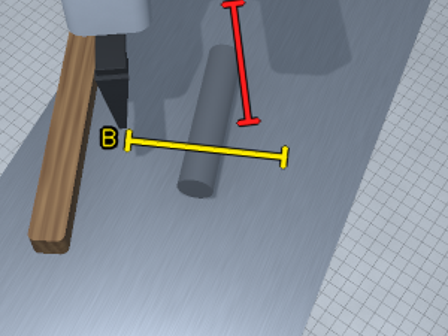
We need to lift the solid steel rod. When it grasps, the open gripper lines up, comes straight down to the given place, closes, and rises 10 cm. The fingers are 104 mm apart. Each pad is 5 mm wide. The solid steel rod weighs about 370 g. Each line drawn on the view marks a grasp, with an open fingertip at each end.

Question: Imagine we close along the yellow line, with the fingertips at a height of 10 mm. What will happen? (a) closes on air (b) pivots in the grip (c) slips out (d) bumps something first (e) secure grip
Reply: e
